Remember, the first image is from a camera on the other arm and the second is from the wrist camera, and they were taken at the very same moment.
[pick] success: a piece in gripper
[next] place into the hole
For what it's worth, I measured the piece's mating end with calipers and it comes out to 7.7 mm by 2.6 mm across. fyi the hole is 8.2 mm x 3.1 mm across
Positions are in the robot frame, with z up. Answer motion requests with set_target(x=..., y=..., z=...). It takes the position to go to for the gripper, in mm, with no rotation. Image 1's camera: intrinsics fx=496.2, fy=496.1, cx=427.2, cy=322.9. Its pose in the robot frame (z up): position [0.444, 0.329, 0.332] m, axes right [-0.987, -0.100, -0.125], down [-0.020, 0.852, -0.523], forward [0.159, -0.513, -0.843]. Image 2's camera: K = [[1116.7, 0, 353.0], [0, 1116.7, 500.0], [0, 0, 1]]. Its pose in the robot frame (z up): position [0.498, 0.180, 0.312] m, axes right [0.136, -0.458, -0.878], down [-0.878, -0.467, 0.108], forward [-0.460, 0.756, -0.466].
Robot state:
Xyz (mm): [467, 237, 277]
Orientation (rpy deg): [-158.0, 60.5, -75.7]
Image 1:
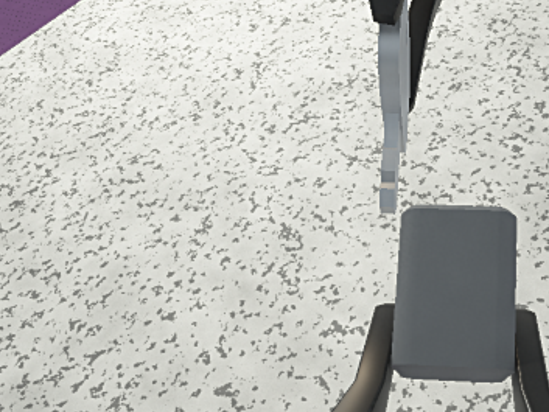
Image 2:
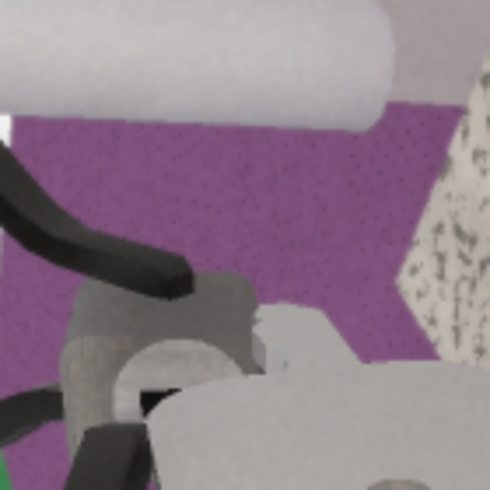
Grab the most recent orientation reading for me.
[-158.0, 60.5, -75.7]

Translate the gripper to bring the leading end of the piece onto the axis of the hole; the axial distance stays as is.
set_target(x=455, y=239, z=284)
